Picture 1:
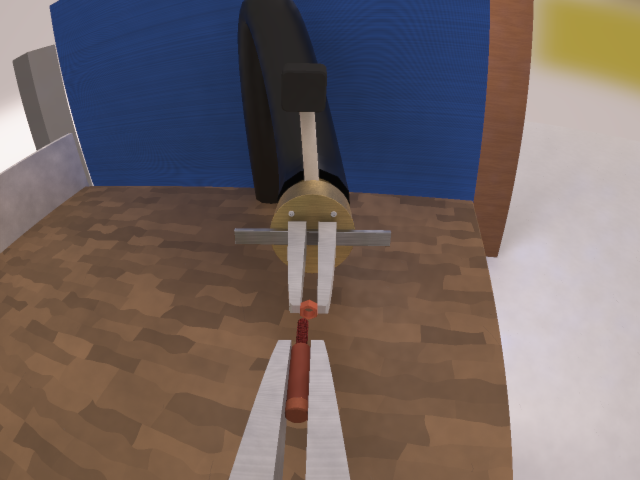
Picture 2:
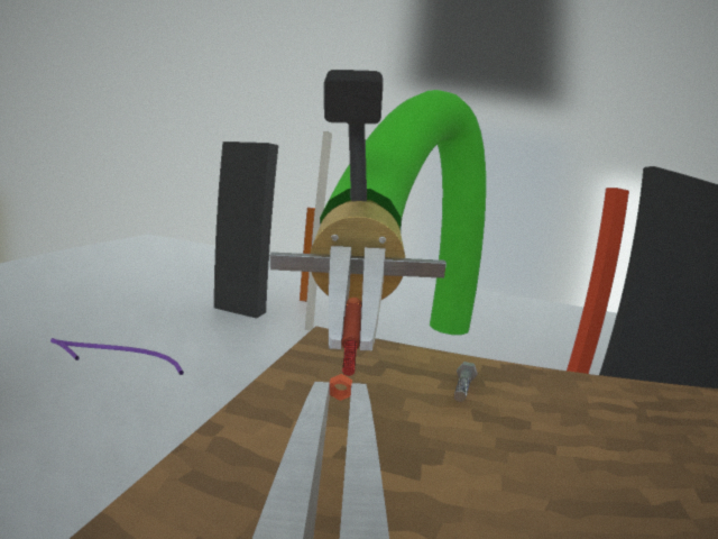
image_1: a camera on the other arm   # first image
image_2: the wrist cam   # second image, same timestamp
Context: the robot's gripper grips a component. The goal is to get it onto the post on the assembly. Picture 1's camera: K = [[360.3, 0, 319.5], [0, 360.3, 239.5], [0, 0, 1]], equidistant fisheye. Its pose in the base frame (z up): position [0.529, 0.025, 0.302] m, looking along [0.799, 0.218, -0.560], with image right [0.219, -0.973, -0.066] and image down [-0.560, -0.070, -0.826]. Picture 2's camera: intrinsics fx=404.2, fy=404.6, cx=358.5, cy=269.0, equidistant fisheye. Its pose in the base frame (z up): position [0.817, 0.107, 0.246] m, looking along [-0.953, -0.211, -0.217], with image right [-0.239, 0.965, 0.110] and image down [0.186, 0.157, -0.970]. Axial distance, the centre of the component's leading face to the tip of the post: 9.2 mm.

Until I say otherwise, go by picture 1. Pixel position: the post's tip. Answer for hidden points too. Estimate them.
x=303, y=322
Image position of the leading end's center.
x=308, y=313
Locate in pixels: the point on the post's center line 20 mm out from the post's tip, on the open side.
x=304, y=302
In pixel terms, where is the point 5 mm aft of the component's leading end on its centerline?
x=309, y=307
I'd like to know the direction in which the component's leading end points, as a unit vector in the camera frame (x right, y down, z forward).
[-0.06, 0.51, -0.86]
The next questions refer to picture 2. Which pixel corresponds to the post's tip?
x=348, y=371
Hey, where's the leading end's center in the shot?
x=341, y=384
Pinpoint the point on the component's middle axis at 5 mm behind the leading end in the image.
x=340, y=390
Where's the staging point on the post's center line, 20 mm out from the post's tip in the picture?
x=346, y=400
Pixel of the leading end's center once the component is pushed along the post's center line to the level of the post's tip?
x=342, y=371
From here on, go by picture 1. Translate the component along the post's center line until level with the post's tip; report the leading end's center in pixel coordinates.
x=308, y=322
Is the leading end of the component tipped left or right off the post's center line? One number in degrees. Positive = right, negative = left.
-3
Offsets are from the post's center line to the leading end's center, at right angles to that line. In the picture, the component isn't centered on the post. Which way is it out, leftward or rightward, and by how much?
Rightward, 3 mm
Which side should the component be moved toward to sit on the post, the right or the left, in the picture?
left
